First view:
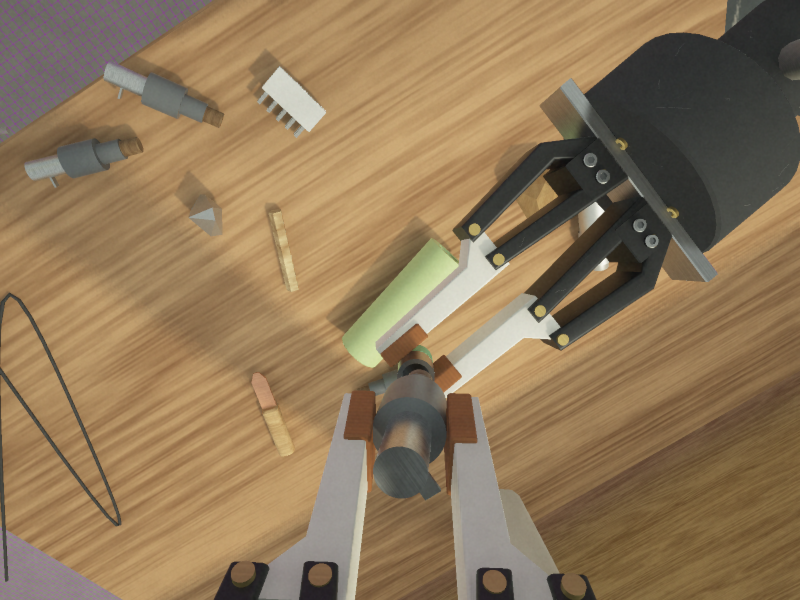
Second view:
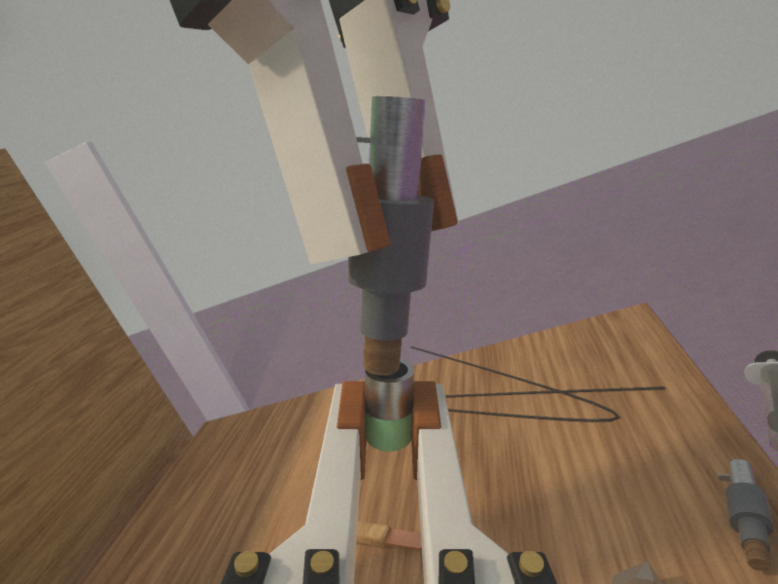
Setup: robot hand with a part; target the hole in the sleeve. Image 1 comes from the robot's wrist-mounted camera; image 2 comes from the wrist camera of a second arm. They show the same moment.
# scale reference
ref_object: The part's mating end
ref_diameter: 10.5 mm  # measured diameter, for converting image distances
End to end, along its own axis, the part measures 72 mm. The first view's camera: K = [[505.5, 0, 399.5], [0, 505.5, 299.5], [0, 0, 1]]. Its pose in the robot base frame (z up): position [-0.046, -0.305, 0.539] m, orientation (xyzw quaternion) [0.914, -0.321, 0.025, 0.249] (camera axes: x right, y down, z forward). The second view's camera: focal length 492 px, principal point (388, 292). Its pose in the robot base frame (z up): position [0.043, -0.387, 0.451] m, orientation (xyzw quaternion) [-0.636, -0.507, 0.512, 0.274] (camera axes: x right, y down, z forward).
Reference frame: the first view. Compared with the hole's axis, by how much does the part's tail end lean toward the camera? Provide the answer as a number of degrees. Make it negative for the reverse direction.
1

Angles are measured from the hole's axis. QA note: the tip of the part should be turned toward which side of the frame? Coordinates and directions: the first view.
Left

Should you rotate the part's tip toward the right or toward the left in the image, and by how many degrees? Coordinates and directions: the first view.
Toward the left, 4°

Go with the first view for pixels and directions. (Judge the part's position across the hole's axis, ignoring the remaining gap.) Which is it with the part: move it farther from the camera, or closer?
Move it closer to the camera, 1.9 mm.
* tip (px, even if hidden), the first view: (419, 382)
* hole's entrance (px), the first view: (415, 377)
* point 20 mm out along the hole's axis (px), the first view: (415, 394)
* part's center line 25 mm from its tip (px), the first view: (414, 405)
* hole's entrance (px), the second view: (389, 369)
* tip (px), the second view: (381, 367)
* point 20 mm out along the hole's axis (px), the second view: (390, 305)
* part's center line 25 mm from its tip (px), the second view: (386, 284)
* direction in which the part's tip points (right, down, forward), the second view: [-0.06, 0.95, 0.32]
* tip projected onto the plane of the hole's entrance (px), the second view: (381, 369)
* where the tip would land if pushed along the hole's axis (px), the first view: (419, 382)

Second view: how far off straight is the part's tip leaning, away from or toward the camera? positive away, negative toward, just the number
-3°

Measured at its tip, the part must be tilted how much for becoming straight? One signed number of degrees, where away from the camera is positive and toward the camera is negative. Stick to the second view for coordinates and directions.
+3°
